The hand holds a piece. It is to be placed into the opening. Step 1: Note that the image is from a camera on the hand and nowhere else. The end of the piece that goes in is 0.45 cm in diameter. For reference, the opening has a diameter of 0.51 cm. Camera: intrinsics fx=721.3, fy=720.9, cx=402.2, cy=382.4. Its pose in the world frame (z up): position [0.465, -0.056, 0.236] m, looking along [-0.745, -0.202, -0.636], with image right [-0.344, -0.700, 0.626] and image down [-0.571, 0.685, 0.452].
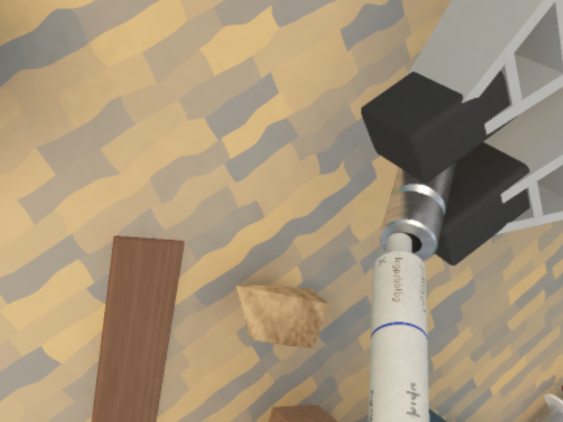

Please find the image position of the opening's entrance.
(407, 243)
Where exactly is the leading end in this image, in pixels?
(399, 241)
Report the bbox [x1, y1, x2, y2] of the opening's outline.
[393, 232, 421, 253]
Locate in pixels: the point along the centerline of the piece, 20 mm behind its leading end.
(399, 331)
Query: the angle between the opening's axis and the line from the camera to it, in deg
46
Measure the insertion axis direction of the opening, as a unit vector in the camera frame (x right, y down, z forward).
[0.19, -0.82, 0.54]
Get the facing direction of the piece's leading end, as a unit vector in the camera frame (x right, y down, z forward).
[0.00, -0.83, 0.55]
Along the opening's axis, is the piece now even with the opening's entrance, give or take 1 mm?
yes
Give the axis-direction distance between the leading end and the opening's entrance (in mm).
0.6
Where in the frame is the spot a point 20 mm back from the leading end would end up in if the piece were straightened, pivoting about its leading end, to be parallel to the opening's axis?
(375, 329)
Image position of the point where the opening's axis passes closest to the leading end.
(407, 245)
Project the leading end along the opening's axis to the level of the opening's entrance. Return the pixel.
(399, 239)
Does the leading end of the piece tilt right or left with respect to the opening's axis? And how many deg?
11° left
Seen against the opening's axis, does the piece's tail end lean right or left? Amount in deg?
11° right
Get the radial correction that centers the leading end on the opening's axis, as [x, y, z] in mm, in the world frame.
[-1.1, -0.7, 0.9]
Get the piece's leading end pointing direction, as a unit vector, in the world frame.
[0.06, -0.68, -0.73]
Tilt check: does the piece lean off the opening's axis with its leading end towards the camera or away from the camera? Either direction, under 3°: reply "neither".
neither
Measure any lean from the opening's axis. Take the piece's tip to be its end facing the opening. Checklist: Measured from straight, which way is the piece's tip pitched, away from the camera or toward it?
The tip is pitched 2° away from the camera.
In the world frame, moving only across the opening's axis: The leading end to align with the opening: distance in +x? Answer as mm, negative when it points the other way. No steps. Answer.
-1.1
